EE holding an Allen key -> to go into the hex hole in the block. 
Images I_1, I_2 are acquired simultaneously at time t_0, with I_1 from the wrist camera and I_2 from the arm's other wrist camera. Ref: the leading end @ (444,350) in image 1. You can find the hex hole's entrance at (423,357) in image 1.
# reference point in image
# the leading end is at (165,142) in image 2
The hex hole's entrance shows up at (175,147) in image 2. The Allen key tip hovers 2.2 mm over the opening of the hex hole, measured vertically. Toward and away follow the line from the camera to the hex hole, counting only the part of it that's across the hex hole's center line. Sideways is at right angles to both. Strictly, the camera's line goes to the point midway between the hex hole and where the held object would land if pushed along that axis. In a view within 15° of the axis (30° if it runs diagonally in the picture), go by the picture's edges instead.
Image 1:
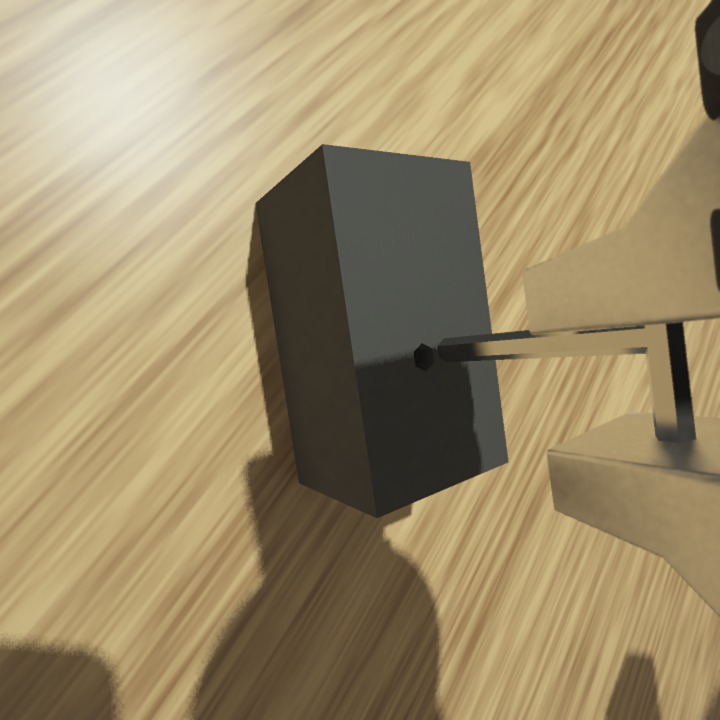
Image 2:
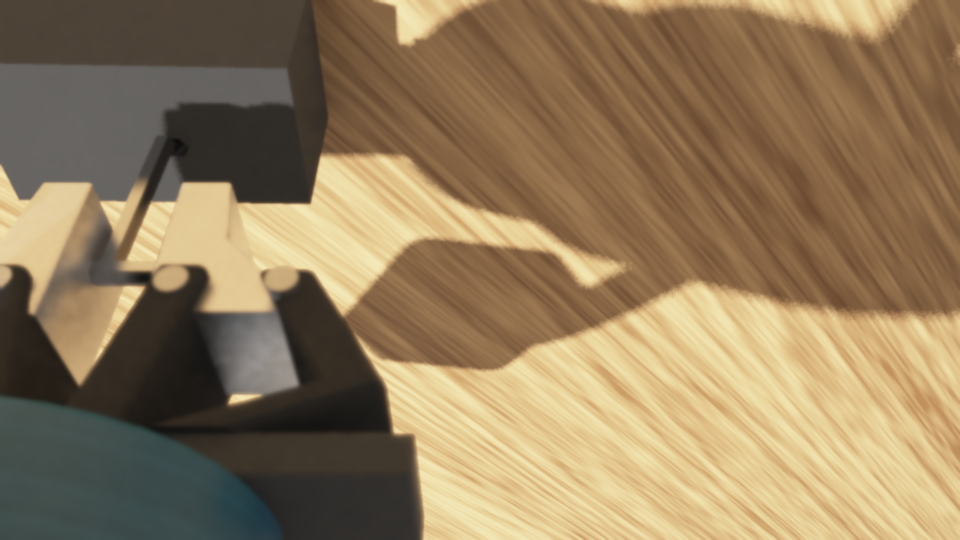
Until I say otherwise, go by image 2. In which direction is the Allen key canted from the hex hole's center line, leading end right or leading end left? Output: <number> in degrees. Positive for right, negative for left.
+1
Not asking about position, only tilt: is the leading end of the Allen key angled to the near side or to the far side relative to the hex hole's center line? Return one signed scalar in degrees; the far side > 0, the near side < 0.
+2
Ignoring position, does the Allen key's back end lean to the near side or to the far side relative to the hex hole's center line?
near side
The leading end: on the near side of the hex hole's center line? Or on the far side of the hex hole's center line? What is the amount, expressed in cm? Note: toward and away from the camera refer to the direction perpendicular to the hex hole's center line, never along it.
near side, 0.22 cm
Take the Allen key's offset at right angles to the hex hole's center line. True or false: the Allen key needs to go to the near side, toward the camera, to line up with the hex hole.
False
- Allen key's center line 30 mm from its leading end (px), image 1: (625,337)
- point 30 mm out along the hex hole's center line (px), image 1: (590,349)
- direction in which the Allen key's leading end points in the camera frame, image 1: [-0.58, 0.04, 0.81]
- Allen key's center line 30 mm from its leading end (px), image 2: (115,255)
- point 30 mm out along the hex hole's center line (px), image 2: (131,262)
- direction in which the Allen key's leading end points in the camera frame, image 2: [0.00, -0.71, 0.70]
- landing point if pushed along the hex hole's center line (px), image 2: (168,135)
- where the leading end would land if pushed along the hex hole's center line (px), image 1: (435,350)
